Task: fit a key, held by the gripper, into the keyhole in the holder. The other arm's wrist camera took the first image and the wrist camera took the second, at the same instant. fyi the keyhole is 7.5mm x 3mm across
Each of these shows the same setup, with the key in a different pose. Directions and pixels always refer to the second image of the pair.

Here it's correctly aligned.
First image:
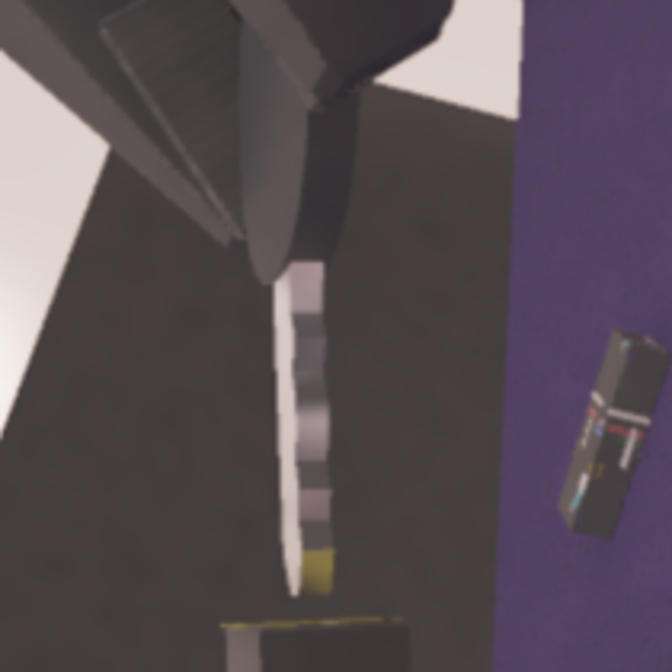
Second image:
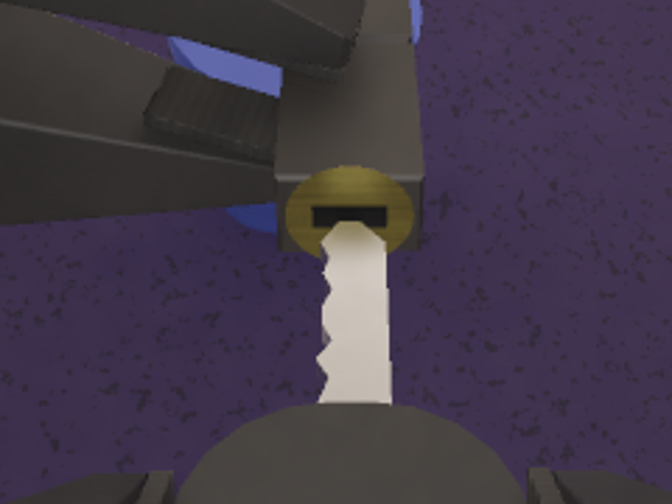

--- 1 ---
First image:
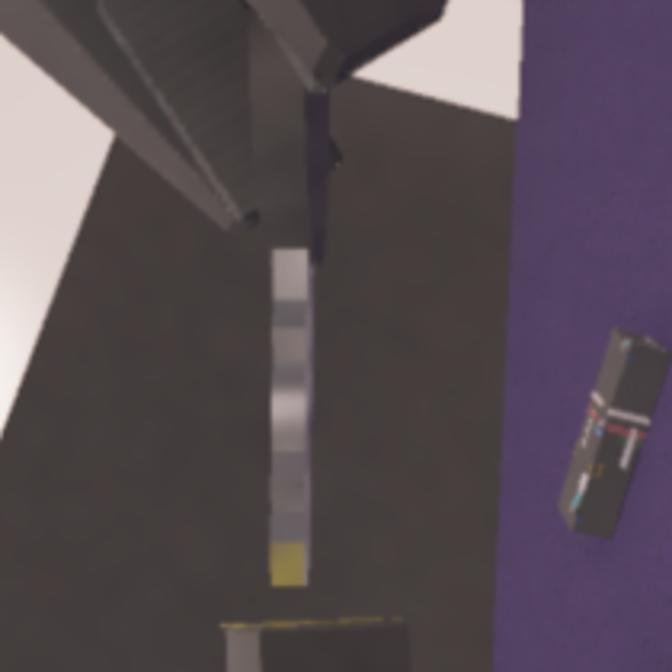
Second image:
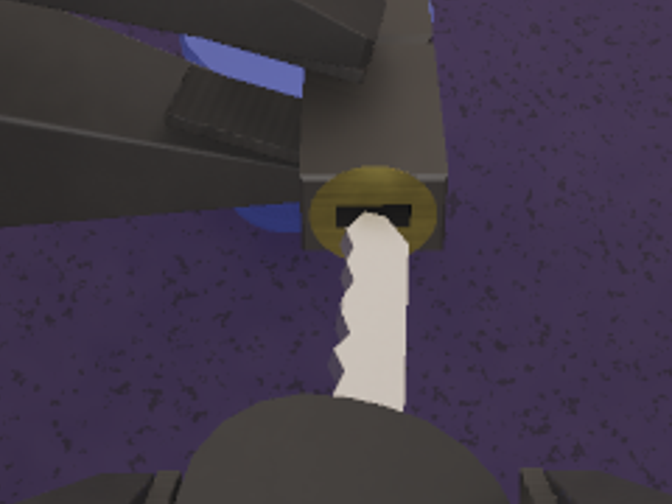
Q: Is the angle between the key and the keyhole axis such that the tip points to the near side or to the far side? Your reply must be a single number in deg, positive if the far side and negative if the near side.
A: -2
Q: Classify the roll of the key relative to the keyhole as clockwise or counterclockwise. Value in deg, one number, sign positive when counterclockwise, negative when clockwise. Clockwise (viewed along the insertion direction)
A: -16
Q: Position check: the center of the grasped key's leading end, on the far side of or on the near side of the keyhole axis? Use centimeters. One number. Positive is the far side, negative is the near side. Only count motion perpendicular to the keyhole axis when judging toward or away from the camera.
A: -0.16

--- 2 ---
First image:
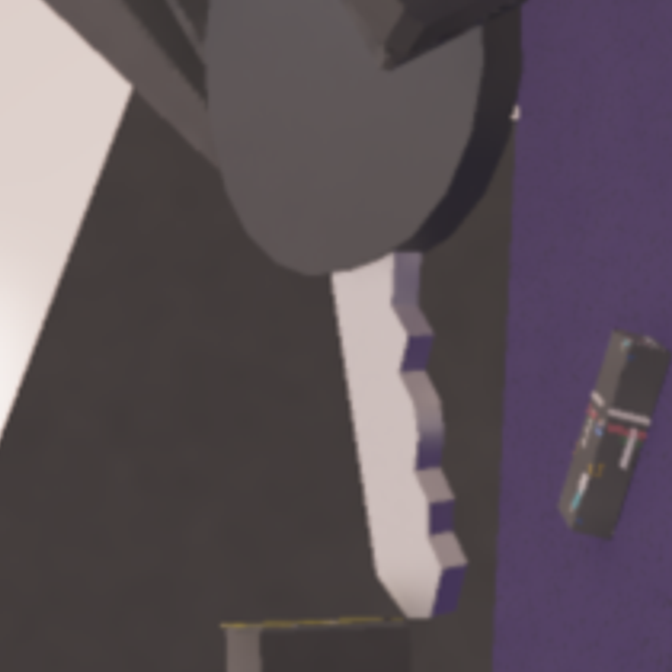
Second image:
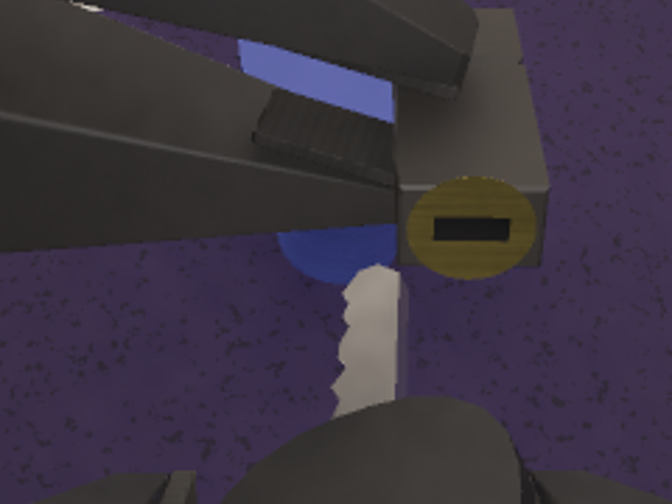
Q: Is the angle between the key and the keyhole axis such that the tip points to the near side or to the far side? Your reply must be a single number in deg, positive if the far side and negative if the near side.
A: 7
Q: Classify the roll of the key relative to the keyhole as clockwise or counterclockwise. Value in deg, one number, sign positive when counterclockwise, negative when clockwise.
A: 25
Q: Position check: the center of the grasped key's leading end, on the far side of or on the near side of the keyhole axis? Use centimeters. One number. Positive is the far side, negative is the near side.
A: 0.52

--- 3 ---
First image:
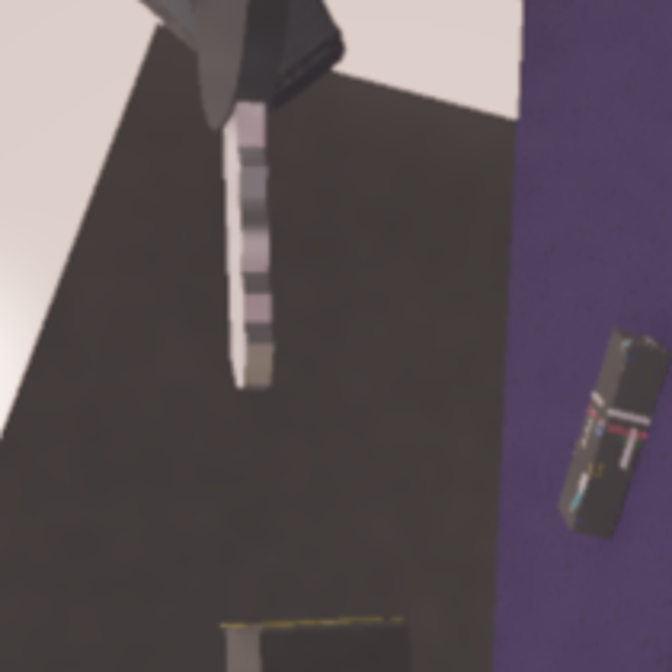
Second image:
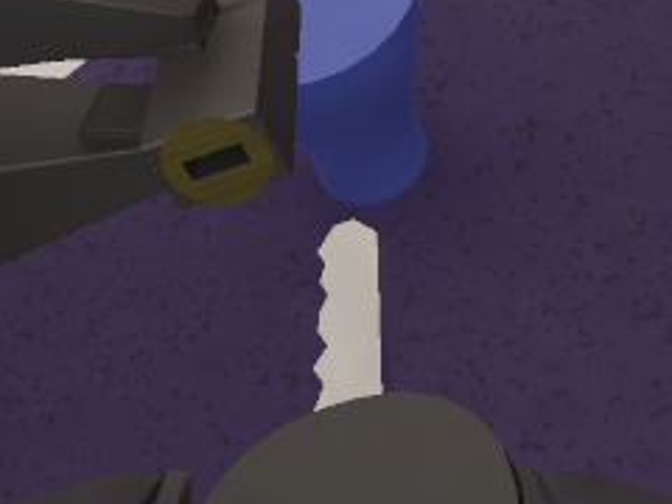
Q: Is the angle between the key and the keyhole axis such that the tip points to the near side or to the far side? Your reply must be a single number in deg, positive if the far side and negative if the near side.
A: 0
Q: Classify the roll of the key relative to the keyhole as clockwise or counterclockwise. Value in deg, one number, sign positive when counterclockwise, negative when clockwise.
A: 1
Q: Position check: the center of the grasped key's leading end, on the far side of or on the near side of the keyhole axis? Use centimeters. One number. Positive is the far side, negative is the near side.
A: -0.82
